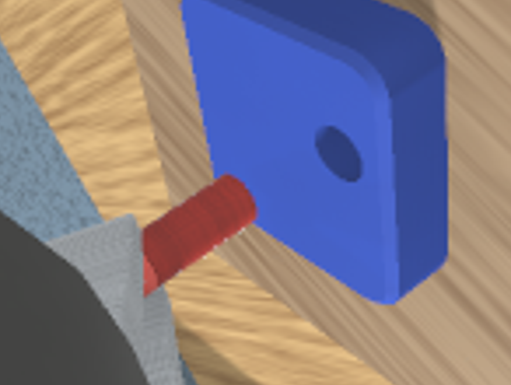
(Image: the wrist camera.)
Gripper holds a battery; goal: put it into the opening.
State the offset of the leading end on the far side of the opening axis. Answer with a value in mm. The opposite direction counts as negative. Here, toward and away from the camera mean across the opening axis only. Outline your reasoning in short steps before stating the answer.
Leading end at (239, 196), opening at (338, 153)
Gap along the axis ≈ 20.1 mm
Pushed straight in, it lands at (317, 143)
Its miss has a component of 10.8 px away from the camera
Scale that way ≈ 2.76 px/mm
Offset = 10.8 / 2.76 = 3.9 mm
Answer: 3.9
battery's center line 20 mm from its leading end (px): (156, 253)
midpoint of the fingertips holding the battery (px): (104, 275)
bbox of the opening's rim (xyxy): [314, 125, 362, 182]
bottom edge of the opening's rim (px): (357, 180)
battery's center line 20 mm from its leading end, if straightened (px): (156, 253)
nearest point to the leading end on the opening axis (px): (259, 208)
